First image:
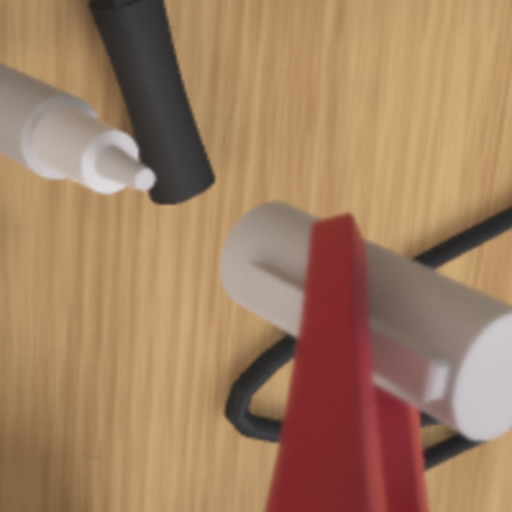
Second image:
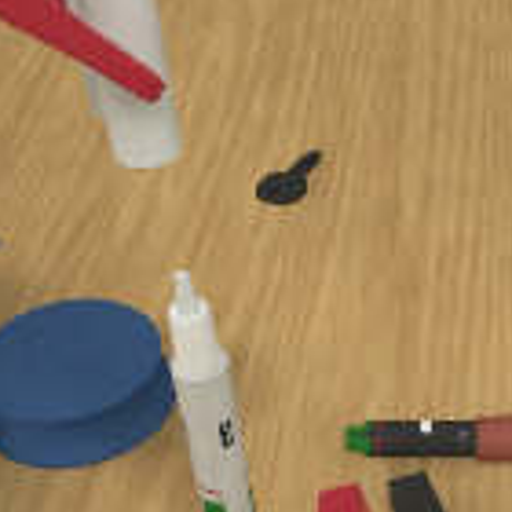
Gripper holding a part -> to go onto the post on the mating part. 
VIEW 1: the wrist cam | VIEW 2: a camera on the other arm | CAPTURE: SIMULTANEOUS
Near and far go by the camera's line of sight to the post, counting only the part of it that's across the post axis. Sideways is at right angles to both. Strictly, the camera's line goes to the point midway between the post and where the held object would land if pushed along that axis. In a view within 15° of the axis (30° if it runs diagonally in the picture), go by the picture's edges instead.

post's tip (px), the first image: (144, 179)
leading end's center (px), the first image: (264, 254)
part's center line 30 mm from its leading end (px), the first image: (444, 346)
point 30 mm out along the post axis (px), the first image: (277, 247)
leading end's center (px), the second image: (148, 151)
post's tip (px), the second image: (181, 274)
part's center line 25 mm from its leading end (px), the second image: (122, 25)
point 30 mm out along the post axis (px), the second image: (155, 146)
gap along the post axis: 29.4 mm
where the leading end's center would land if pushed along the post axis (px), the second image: (174, 277)
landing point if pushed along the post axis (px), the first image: (136, 186)
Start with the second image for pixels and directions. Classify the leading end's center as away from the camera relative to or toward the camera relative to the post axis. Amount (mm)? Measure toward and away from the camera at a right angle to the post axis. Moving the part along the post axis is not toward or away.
toward, 0.4 mm
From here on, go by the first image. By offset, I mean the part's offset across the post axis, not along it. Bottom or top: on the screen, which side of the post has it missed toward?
bottom
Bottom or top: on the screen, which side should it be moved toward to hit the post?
top
